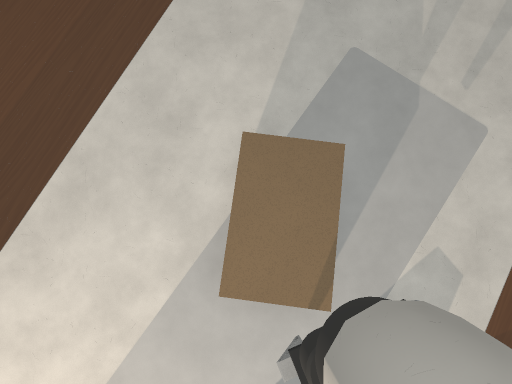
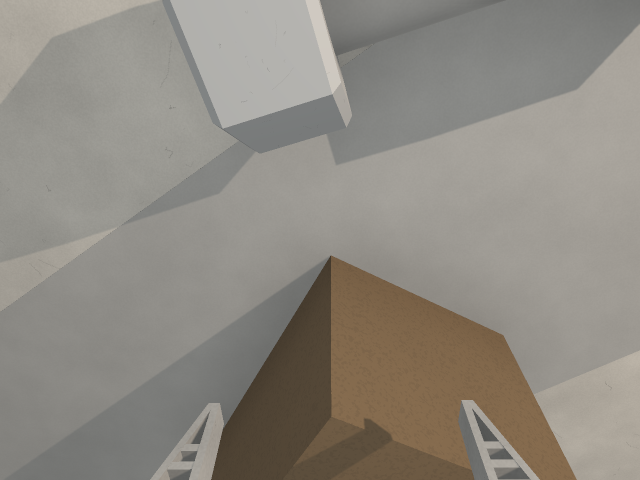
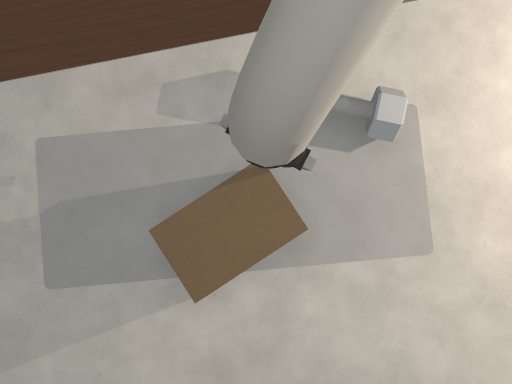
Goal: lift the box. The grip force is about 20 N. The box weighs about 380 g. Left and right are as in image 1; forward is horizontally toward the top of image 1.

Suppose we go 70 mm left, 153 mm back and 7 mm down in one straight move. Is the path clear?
Yes.
